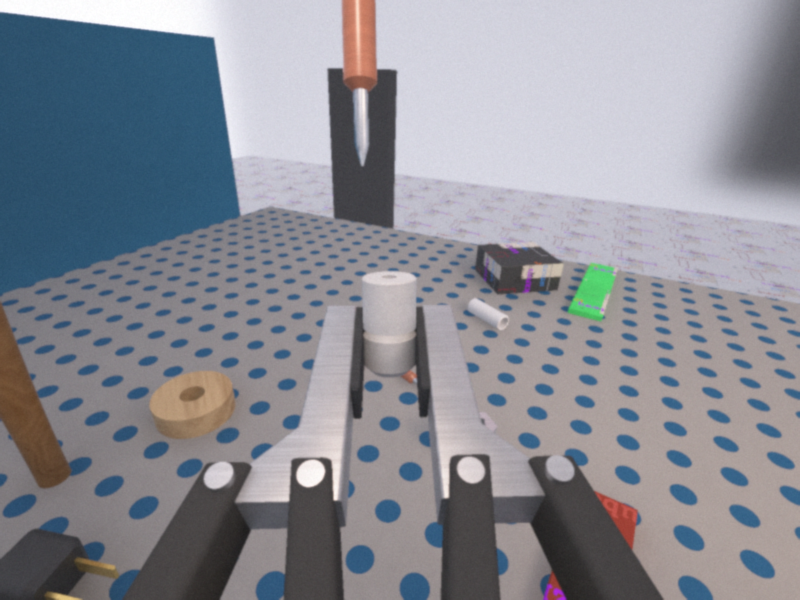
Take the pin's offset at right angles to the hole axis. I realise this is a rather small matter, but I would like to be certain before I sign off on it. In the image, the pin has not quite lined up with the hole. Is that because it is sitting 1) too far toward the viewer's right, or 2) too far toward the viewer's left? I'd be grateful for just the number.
2

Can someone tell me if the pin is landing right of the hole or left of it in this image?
It's landing left of it.

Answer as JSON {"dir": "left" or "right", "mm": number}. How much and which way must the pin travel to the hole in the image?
{"dir": "right", "mm": 6}

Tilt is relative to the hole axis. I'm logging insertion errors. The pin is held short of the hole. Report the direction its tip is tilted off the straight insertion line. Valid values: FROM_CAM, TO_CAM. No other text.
TO_CAM

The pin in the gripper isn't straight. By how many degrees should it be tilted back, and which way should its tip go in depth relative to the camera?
9.0°, tip away from the camera

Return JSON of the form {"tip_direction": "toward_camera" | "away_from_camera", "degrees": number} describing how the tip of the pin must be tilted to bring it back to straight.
{"tip_direction": "away_from_camera", "degrees": 9.0}

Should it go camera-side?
Yes.
